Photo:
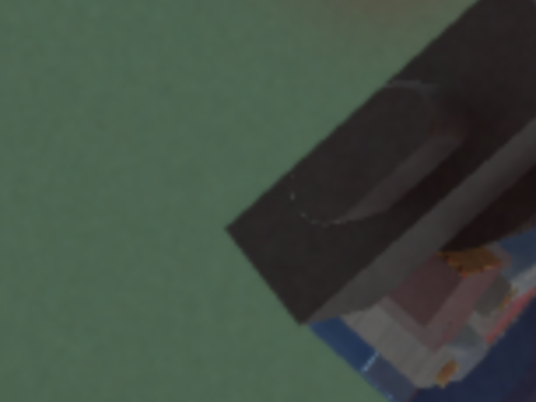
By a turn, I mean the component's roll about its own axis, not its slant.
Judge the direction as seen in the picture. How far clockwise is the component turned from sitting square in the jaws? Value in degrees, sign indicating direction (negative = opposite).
10.7
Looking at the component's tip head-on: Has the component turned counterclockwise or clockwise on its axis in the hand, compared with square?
clockwise
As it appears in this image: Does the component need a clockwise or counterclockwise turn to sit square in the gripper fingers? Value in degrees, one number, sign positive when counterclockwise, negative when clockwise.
10.7
